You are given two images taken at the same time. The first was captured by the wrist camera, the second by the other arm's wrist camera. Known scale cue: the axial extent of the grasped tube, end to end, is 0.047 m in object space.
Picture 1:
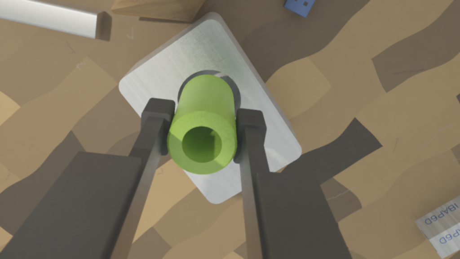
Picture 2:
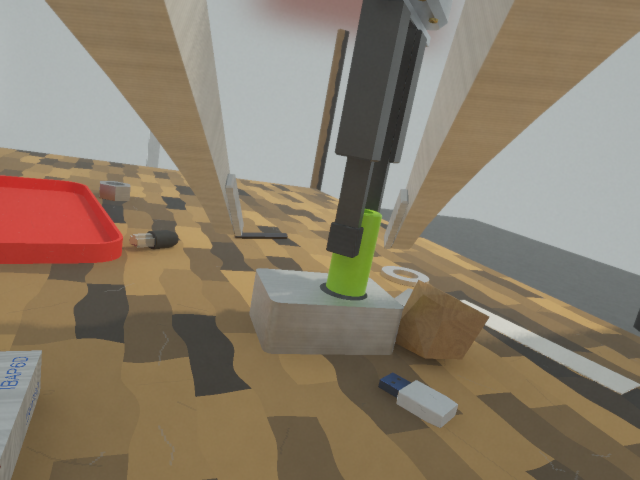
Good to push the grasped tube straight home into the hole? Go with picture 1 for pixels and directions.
Yes. It's lined up and straight, so slide it straight in.
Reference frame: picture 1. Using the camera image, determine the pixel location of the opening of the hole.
(209,100)
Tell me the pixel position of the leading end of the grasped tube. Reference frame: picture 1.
(207,100)
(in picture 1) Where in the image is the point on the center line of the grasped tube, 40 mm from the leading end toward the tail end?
(203,136)
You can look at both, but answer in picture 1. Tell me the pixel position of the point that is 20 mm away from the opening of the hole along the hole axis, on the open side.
(207,116)
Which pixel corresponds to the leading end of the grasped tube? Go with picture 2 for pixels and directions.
(345,288)
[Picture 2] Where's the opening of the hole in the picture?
(343,290)
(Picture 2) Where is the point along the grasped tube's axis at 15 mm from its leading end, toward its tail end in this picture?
(350,264)
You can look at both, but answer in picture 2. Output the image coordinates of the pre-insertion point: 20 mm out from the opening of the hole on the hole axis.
(350,258)
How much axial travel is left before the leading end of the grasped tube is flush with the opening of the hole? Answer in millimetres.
1.3 mm
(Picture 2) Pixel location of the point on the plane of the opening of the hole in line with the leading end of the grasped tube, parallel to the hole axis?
(345,290)
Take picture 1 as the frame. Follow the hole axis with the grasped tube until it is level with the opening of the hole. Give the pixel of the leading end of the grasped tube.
(207,99)
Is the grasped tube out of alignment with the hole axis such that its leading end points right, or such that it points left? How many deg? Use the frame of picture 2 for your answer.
0 deg
